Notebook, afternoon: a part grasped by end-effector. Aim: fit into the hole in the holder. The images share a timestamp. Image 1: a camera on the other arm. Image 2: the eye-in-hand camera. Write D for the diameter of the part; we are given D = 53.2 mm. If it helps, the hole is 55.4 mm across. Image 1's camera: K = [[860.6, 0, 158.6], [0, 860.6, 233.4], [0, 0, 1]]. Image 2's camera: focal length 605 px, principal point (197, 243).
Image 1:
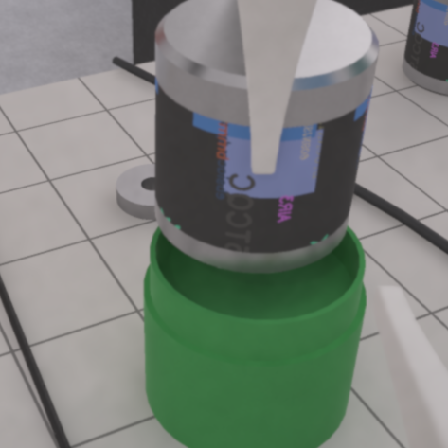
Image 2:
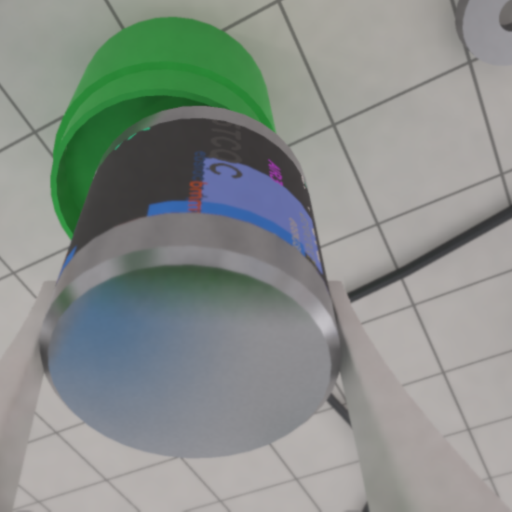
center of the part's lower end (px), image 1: (250, 215)
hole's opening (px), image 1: (256, 250)
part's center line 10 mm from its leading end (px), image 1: (252, 186)
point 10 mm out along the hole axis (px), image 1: (258, 221)
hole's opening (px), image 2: (164, 197)
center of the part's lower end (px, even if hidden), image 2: (199, 202)
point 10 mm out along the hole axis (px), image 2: (161, 219)
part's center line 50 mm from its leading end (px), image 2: (190, 350)
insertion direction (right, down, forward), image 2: [0.02, -0.58, 0.81]
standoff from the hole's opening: 5.1 mm
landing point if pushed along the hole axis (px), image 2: (200, 192)
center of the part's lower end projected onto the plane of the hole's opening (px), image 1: (249, 230)

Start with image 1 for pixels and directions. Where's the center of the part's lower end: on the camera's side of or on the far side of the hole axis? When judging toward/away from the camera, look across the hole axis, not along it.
far side

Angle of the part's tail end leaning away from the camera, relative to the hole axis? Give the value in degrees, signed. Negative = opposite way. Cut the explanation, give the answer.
-1.2

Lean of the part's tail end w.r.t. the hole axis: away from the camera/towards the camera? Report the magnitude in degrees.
towards, 1.2°
